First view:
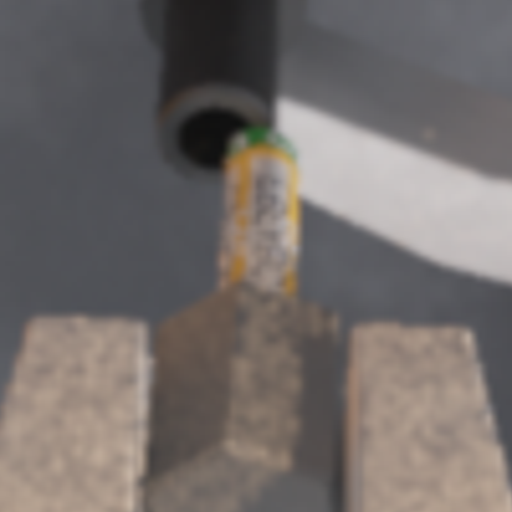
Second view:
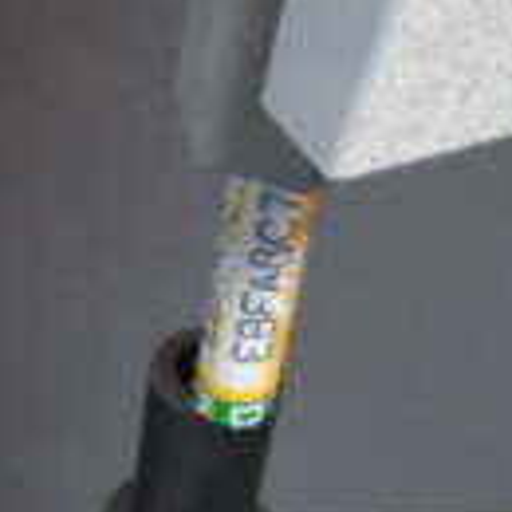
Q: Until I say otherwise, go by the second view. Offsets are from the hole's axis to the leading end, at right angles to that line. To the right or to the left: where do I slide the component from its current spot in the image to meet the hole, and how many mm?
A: To the left, 1.3 mm
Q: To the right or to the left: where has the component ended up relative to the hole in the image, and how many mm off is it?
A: To the right, 1.3 mm
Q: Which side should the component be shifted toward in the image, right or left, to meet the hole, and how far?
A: Left, 1.3 mm
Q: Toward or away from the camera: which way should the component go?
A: Away from the camera
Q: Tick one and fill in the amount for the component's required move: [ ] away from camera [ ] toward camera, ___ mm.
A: Away from camera, 3.2 mm
